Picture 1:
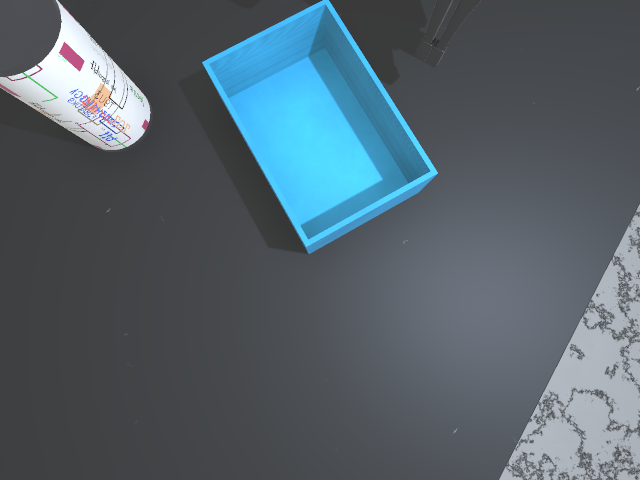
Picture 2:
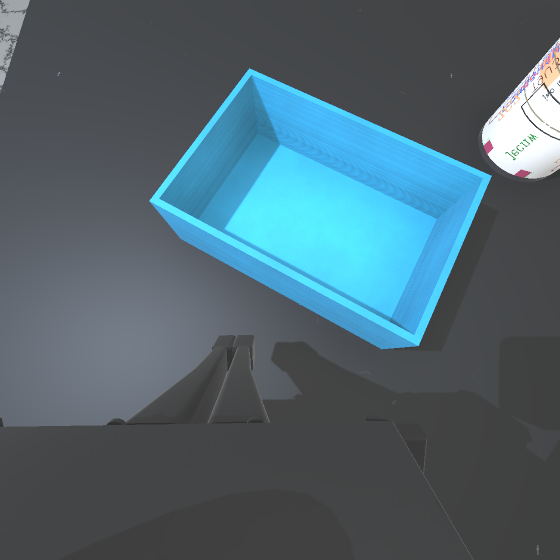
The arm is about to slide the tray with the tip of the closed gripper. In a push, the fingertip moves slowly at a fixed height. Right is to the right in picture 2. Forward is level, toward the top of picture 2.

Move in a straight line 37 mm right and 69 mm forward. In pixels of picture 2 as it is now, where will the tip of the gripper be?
[303, 226]

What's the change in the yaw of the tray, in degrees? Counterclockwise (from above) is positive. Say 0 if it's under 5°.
0

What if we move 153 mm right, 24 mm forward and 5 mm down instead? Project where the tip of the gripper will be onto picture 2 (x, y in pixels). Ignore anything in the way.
[510, 303]

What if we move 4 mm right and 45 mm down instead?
[251, 349]
